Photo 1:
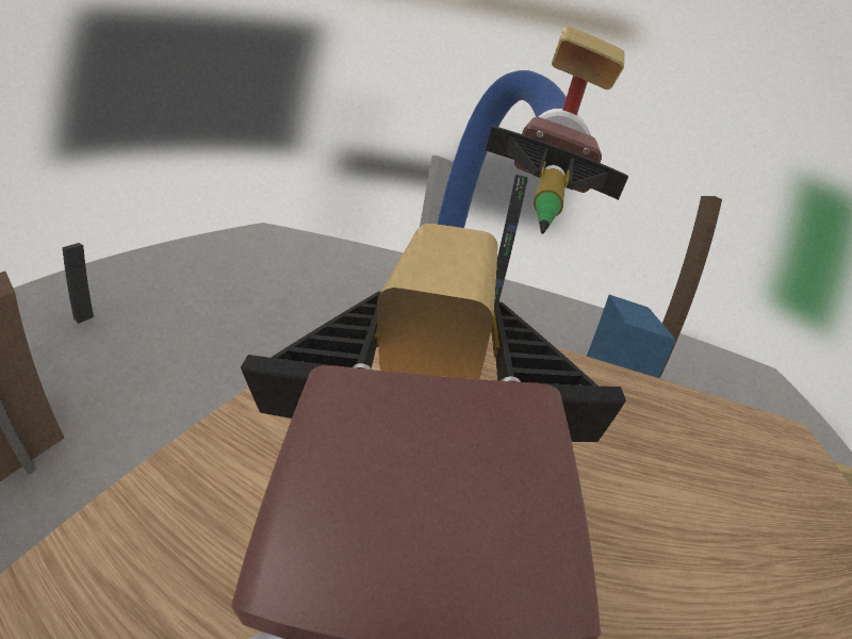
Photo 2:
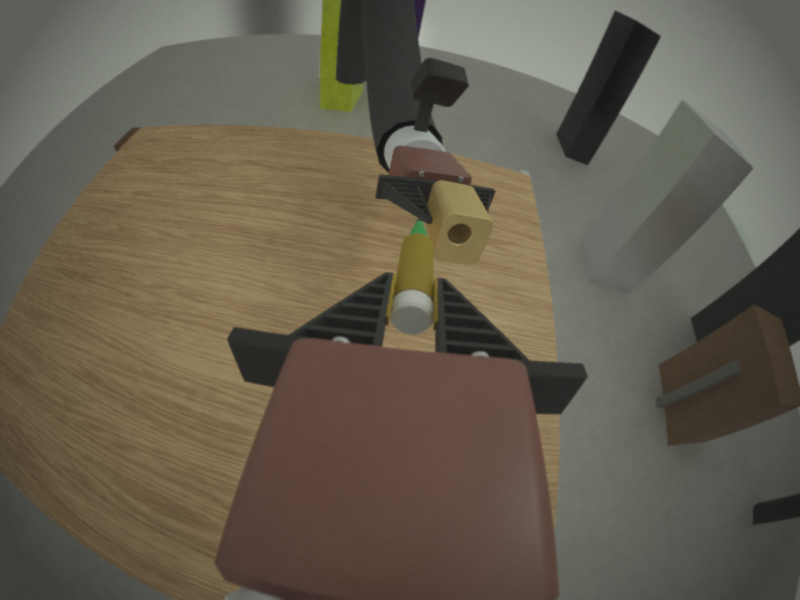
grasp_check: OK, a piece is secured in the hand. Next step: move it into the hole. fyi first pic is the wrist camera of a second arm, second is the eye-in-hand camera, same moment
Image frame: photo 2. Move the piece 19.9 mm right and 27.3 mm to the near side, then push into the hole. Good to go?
No. That move goes the wrong way. Swing the piece's back end 6° right and 9° to the far side, pivoting on its leading end. Move the piece 19.9 mm right and 27.3 mm to the far side. Then push it straight in.
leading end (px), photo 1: (542, 232)
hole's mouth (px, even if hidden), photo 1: (463, 261)
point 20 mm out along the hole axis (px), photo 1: (468, 241)
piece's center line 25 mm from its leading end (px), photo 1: (547, 210)
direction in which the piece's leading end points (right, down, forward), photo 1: [-0.37, 0.62, -0.69]
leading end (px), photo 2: (419, 218)
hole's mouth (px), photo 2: (459, 234)
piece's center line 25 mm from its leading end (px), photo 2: (418, 238)
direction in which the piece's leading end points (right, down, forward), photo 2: [0.08, -0.62, 0.78]
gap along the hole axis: 11.4 mm
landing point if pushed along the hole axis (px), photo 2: (417, 208)
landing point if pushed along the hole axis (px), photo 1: (545, 243)

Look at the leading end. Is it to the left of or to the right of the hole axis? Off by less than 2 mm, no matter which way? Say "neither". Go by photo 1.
right

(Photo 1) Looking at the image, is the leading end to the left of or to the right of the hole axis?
right
